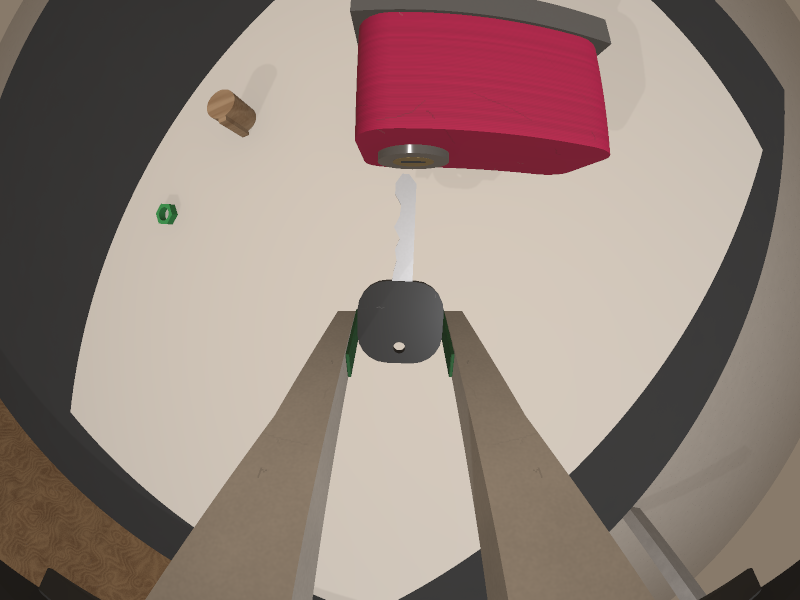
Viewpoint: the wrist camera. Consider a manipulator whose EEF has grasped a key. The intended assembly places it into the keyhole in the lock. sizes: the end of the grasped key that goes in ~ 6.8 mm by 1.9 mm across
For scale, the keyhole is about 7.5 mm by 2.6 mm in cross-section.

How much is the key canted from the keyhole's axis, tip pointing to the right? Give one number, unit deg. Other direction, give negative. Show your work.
Tip at [405, 174]
50 mm back along its center line: [399, 328]
If it were straight, that would be at [405, 330]
The difference has a component of 5.7 px to the left
At about 3.05 px/mm, that's 5.7 / 3.05 = 1.9 mm
Its rear end leans asin(1.9 / 50) = 2° that way, so its tip points to the right
So: 2
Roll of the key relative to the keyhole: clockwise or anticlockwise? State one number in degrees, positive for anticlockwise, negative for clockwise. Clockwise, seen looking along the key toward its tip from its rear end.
0
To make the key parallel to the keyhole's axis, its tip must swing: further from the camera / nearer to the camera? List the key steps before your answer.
If it were straight, the key would be seen about 79° from end-on
It's seen about 81° from end-on
Its rear end leans 81 - 79 = 2° further from the camera, so its tip points nearer to the camera
So: further
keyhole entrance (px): [413, 161]
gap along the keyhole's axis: 3.8 mm
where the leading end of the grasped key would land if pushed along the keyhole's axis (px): [405, 162]
